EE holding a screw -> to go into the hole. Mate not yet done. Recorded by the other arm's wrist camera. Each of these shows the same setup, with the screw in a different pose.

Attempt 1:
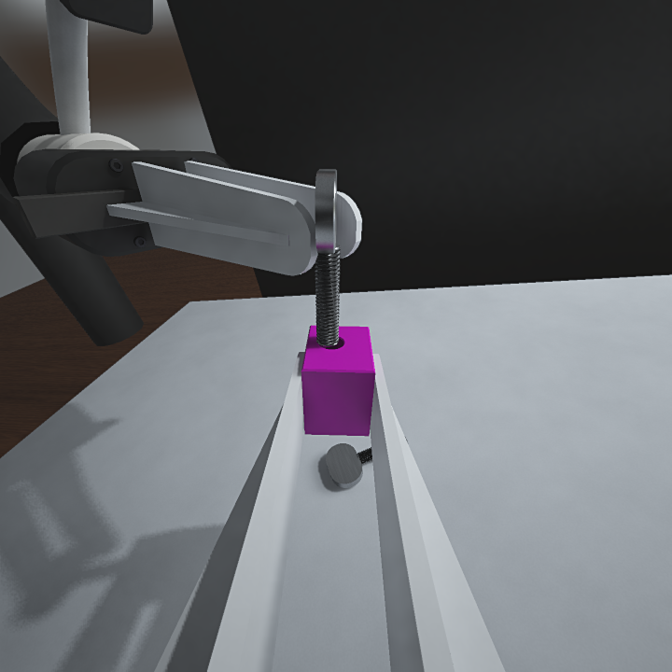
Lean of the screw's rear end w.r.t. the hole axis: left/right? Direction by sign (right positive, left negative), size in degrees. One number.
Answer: 0

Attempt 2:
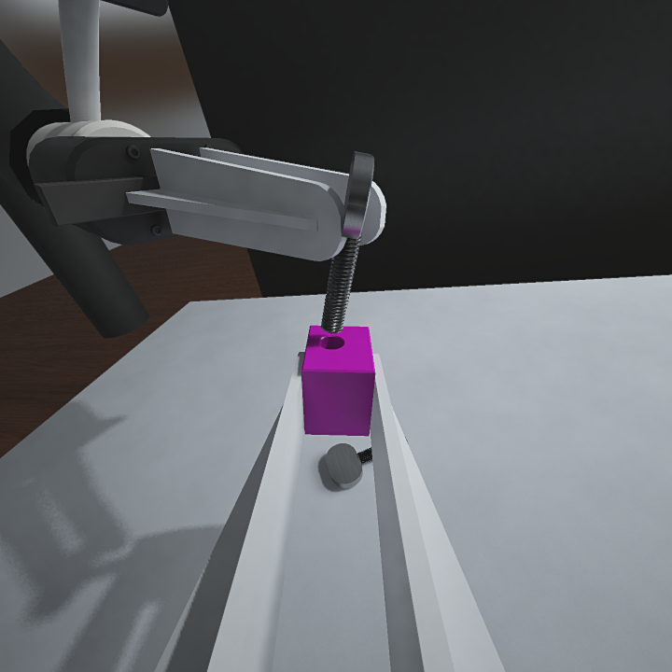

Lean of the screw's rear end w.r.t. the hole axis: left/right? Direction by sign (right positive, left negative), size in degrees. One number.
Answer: 9

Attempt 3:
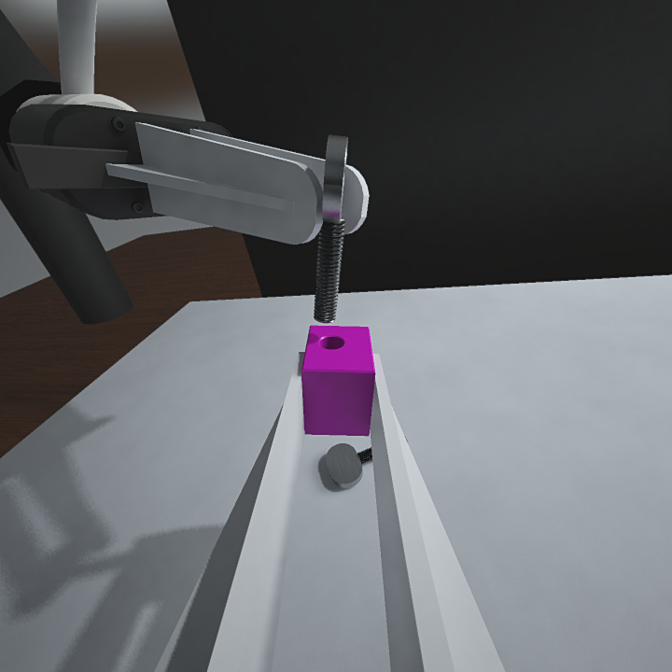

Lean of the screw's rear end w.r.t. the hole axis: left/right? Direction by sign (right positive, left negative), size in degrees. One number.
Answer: 4

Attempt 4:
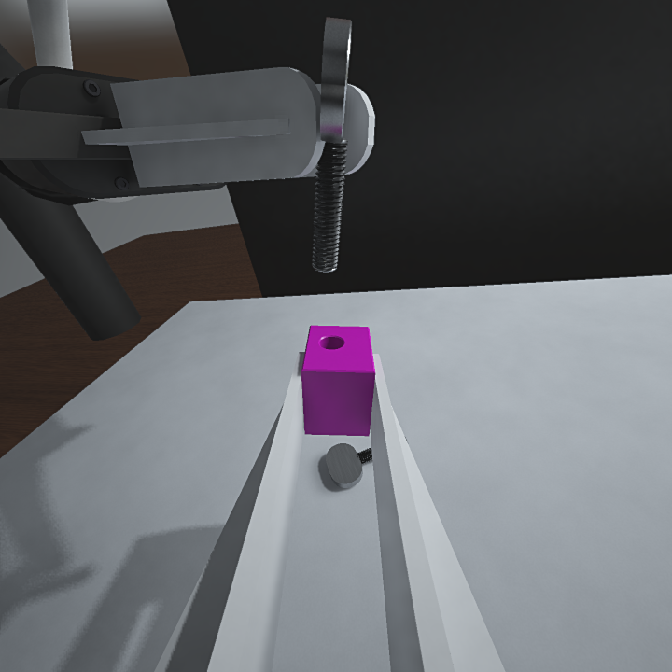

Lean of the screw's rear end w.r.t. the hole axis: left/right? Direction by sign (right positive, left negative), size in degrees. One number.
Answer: 4

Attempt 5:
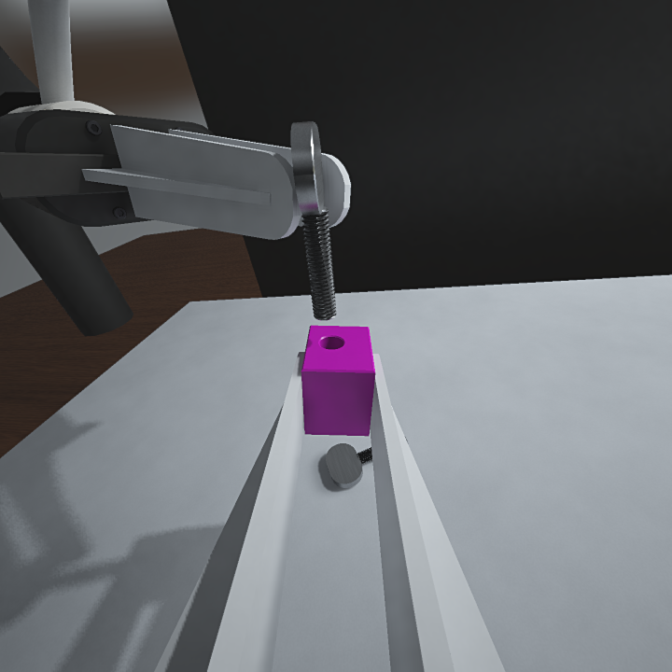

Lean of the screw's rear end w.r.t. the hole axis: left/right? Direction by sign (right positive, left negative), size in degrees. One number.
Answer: -5
